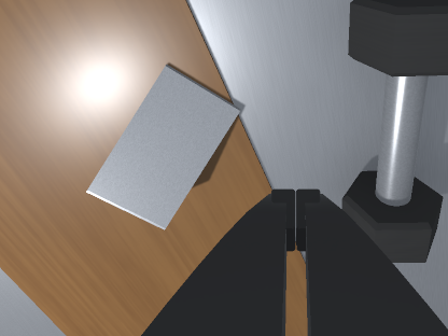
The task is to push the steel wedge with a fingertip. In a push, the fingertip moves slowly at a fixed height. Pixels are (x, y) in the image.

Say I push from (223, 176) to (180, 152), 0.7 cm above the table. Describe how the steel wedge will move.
It slides, and turns counterclockwise by about 10° (seen from above).
